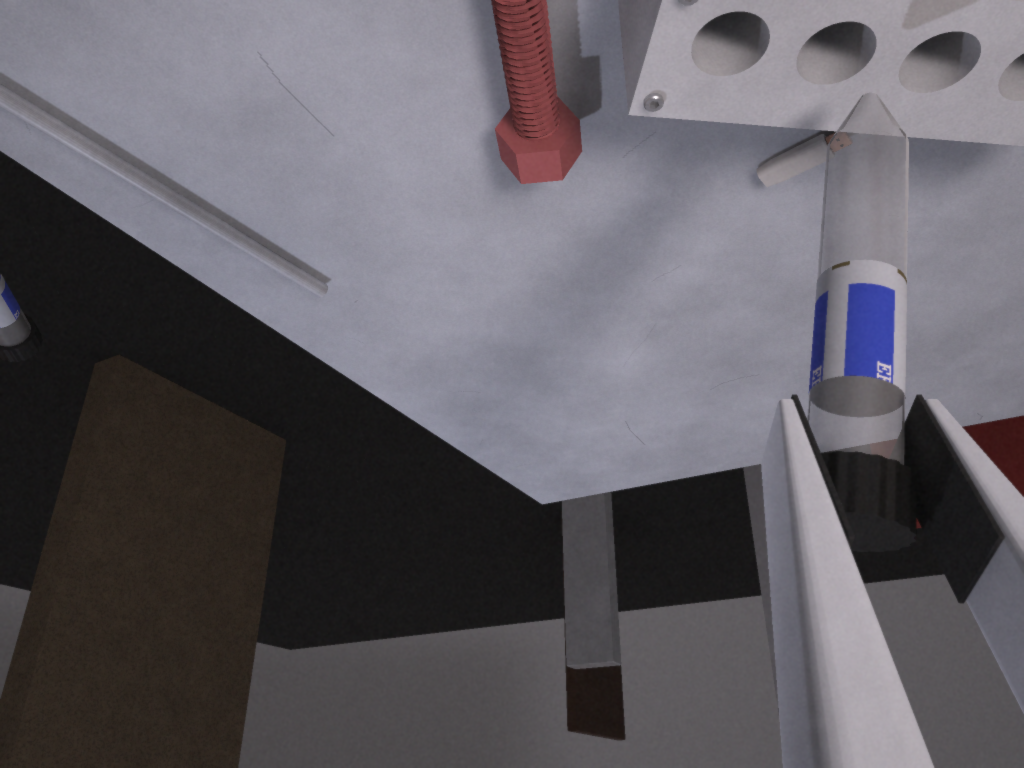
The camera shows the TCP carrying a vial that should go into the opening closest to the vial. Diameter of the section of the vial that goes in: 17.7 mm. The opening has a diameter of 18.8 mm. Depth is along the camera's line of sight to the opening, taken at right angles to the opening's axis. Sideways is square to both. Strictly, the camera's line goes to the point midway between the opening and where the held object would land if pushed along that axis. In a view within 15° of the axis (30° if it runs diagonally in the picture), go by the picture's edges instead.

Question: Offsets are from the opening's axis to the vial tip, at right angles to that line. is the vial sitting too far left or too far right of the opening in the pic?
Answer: too far right
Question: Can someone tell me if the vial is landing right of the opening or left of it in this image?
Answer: It's landing right of it.
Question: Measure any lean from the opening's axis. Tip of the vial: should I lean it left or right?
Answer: Left.
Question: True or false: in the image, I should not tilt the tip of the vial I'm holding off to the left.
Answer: False
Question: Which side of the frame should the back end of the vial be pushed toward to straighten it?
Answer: Right
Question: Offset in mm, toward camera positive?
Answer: -4.4 mm
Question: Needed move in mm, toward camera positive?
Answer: 4.4 mm
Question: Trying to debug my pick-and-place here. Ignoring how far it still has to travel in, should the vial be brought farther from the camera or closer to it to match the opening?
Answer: Closer
